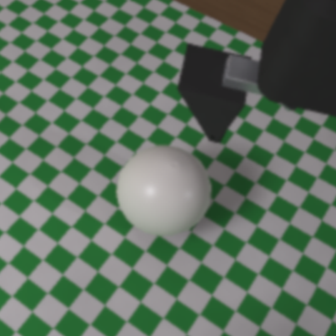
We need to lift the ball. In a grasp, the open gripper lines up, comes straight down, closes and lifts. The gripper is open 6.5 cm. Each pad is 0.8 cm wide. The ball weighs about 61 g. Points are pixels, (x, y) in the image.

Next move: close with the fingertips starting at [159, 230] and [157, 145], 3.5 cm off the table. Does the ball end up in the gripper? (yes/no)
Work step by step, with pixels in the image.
Way in: clear.
The fingers overlap it by 2.3 cm from their tips.
Width at the pads: 5.5 cm
Once gripped, the pads press on it about 15° from head-on.
Weight: about 61 g
Center of mass: [162, 190], 0.4 cm horizontally from the middle of where it's gripped
The pads can hold that.
Answer: yes
